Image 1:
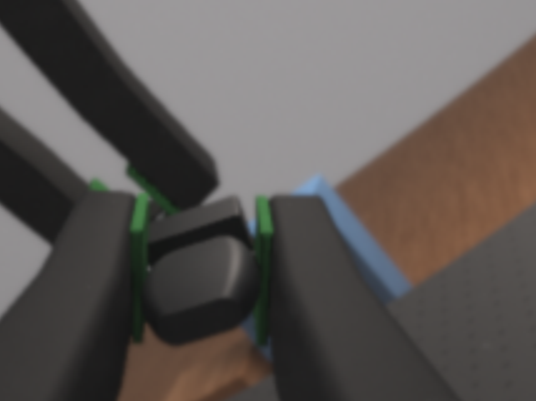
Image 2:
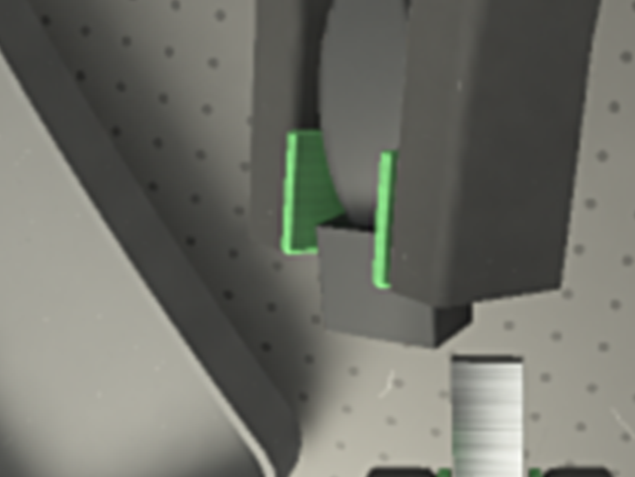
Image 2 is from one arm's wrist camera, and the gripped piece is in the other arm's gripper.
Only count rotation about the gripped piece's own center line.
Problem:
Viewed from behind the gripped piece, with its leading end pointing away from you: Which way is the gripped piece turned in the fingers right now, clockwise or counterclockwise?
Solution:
counterclockwise
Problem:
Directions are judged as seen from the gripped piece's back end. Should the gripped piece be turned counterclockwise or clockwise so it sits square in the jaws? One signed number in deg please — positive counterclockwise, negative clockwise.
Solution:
-21
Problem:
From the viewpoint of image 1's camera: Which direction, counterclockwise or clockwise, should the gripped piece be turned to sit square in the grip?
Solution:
clockwise
